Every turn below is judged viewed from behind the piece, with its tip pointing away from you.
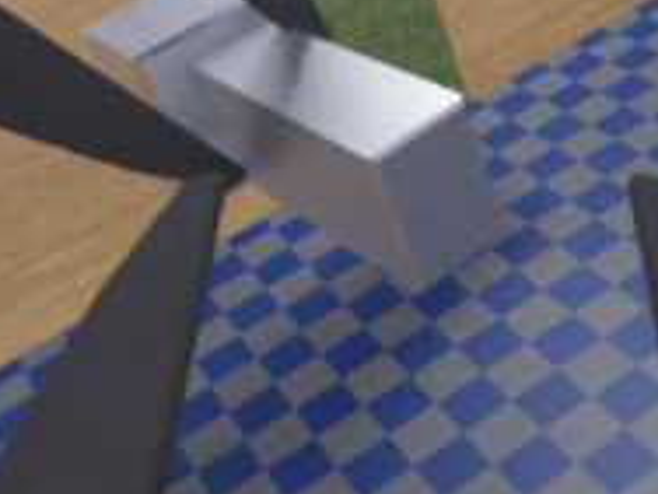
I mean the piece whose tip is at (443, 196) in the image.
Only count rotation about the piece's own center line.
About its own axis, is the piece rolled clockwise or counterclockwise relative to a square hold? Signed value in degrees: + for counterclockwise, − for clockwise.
29
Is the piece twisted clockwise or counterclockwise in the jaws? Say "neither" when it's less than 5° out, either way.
Counterclockwise
